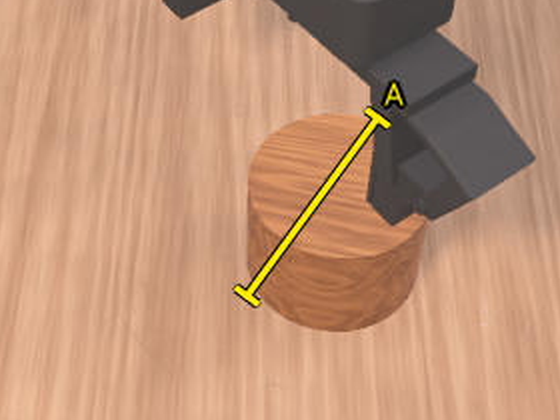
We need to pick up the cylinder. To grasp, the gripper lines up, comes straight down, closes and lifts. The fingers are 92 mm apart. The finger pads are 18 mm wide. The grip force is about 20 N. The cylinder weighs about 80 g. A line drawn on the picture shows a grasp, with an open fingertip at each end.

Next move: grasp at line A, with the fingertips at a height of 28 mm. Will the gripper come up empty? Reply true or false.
false
